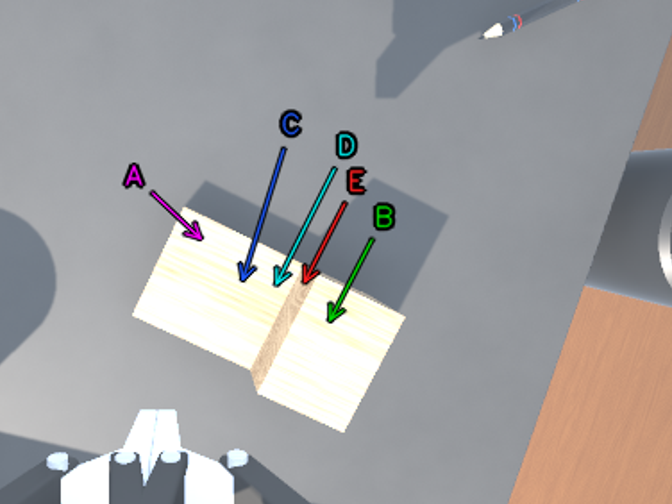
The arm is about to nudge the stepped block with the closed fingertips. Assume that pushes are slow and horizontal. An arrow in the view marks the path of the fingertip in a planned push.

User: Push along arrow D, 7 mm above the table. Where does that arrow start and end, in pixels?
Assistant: From [334, 168] to [276, 283]

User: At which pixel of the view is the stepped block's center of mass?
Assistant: [286, 323]

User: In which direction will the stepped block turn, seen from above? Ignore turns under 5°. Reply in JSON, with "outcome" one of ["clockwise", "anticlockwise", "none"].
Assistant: {"outcome": "anticlockwise"}
